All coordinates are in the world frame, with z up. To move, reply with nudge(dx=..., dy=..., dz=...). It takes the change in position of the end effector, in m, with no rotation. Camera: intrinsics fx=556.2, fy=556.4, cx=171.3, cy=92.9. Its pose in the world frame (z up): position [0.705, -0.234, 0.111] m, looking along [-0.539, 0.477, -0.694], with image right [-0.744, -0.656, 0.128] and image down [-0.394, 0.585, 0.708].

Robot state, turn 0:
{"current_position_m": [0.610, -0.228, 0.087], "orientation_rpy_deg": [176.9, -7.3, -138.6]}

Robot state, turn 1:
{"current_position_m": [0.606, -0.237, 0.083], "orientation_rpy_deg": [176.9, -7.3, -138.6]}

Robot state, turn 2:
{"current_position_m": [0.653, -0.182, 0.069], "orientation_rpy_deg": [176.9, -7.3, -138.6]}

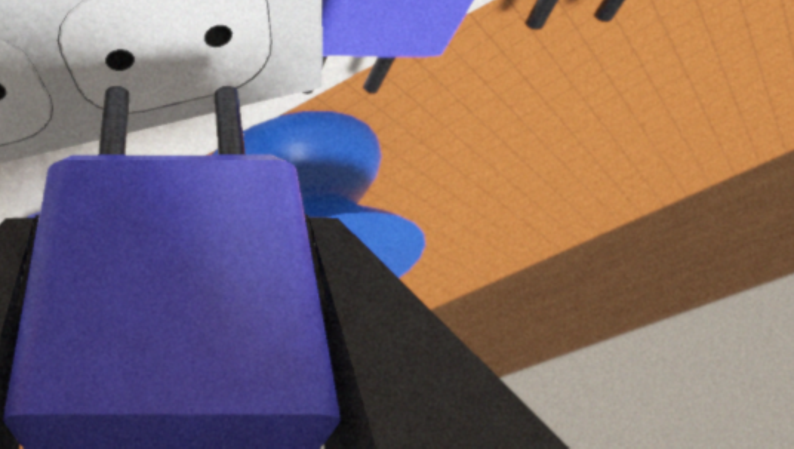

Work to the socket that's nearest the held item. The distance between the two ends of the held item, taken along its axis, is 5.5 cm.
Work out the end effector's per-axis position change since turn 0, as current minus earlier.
[0.043, 0.046, -0.018]

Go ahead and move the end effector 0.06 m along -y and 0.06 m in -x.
nudge(dx=-0.060, dy=-0.060, dz=0.000)

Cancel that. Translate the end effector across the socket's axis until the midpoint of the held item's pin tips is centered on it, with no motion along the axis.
nudge(dx=0.000, dy=-0.001, dz=0.000)

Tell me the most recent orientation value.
[176.9, -7.3, -138.6]
